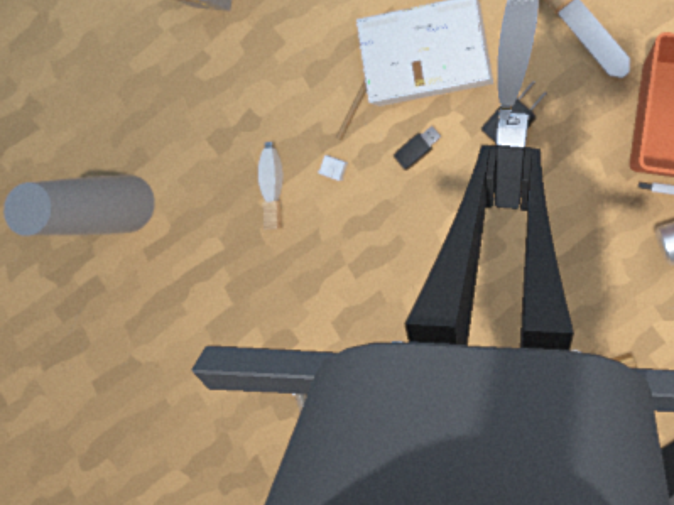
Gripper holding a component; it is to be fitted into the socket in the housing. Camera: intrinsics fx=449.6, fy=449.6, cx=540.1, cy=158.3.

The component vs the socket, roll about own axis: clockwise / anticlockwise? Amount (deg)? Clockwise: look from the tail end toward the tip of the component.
Hard to tell from this view: somewhere between 8.0° clockwise and 29.0° anticlockwise. A closer look or another angle would help.

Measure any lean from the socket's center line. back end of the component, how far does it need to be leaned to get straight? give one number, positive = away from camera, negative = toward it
-5.7°

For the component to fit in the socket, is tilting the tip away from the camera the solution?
Yes

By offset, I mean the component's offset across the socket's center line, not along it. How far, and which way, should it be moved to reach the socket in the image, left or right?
3.0 mm right

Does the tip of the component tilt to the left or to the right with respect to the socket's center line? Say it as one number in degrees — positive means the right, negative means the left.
-5.9

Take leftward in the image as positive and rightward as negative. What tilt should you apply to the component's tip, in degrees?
-5.9°
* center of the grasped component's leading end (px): (504,116)
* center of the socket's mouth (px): (513,120)
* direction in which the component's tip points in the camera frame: [-0.19, 0.91, 0.37]
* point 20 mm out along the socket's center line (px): (517,62)
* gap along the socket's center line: 1.2 mm
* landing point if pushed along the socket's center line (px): (504,120)
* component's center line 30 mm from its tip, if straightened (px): (509,25)
